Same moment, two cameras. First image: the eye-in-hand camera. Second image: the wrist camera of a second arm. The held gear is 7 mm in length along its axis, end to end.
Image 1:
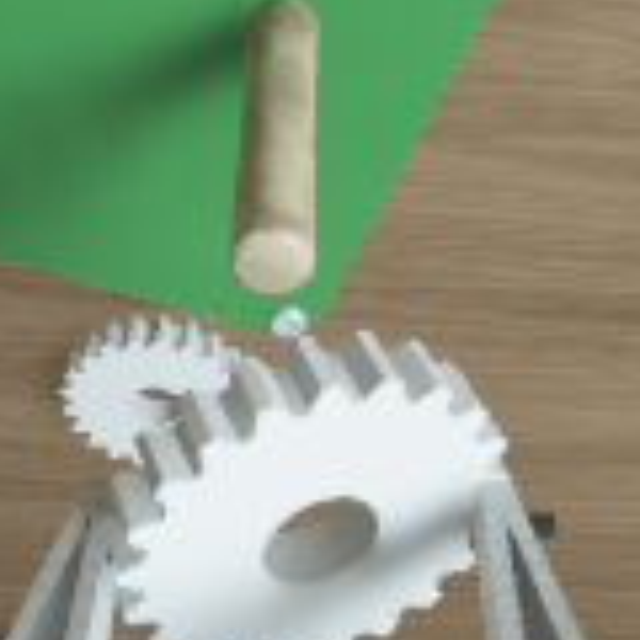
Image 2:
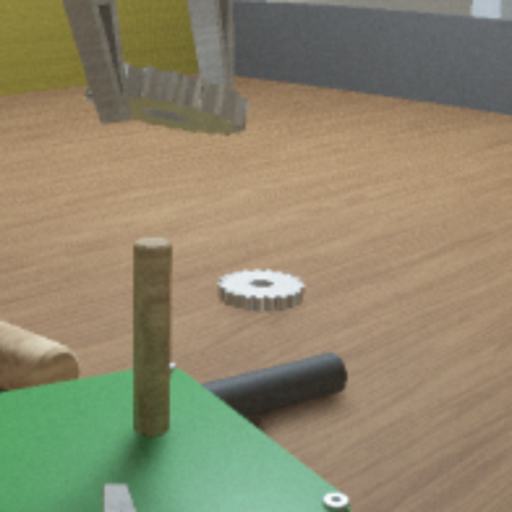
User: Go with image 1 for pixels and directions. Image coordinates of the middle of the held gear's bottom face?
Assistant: (295, 491)

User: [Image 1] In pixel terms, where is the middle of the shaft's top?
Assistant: (270, 267)

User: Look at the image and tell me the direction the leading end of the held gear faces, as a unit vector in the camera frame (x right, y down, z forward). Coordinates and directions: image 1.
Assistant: [-0.37, -0.53, 0.76]

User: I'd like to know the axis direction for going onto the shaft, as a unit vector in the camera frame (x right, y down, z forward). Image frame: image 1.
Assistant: [0.00, -0.62, 0.78]

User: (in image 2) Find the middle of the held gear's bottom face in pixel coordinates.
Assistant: (164, 115)

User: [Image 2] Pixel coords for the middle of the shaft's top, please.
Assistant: (152, 241)

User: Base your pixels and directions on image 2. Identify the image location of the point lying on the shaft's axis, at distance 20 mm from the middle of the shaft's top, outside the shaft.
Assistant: (152, 167)

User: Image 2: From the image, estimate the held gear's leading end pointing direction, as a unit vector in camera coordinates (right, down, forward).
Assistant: [-0.21, 0.98, 0.00]

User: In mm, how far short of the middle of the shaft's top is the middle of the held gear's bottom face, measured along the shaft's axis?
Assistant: 34 mm

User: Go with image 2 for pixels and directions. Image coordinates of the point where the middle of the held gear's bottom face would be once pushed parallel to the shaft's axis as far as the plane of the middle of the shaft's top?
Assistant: (164, 240)

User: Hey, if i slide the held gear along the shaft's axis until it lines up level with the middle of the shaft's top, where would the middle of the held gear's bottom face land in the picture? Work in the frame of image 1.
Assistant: (299, 273)

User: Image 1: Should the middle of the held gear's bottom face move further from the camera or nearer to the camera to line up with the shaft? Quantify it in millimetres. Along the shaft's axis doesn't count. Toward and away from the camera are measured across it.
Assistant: nearer, 1 mm

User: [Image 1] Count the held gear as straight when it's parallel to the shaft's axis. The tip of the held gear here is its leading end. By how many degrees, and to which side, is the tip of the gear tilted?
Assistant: 21° to the left

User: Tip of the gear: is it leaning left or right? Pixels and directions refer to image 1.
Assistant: Left.

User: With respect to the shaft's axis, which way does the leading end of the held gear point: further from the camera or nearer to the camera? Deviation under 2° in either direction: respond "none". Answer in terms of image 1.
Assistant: further

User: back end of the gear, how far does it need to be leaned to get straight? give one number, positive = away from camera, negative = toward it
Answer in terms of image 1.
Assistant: +5°

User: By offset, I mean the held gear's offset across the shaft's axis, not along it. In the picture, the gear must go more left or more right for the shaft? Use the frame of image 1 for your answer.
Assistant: More left

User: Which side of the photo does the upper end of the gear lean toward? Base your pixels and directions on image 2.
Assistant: The right.

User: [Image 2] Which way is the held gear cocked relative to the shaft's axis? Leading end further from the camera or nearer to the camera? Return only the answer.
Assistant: nearer

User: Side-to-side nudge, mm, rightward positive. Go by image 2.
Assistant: -3 mm
